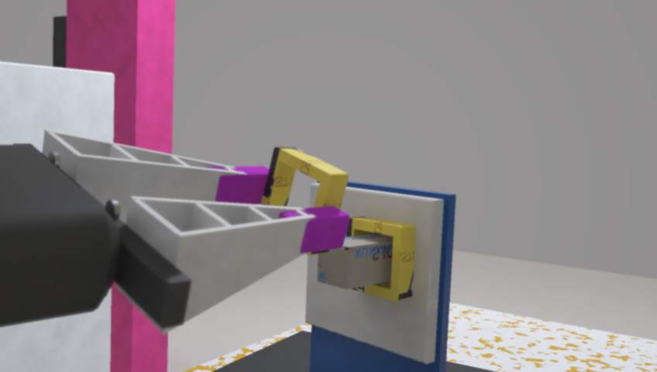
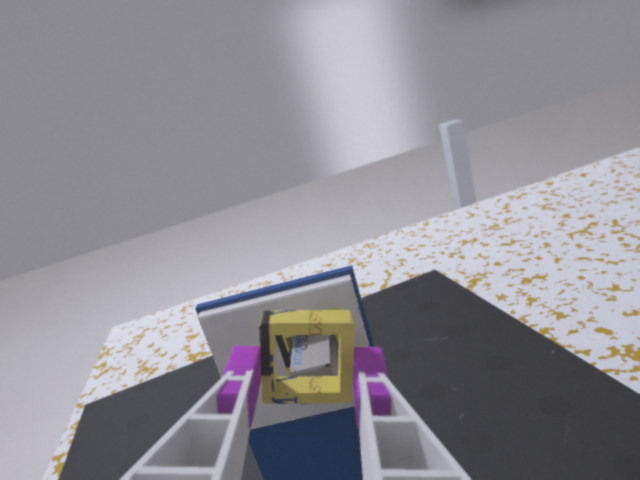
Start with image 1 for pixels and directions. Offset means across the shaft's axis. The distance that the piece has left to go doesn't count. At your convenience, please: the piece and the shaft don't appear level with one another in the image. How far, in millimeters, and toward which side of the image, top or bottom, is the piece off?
Toward the top, 22.8 mm
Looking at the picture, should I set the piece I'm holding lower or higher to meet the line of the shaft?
lower
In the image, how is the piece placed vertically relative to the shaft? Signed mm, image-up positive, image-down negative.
+22.8 mm
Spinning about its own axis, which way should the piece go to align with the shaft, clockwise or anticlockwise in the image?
It should go anticlockwise.
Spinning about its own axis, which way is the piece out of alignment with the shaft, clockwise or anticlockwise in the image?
It's out clockwise.
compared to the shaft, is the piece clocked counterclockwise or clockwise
clockwise
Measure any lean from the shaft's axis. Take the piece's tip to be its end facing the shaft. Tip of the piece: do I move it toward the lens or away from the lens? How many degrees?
Toward the lens, 1.6°
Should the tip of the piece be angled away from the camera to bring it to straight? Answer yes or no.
no
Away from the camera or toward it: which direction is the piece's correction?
Away from the camera.
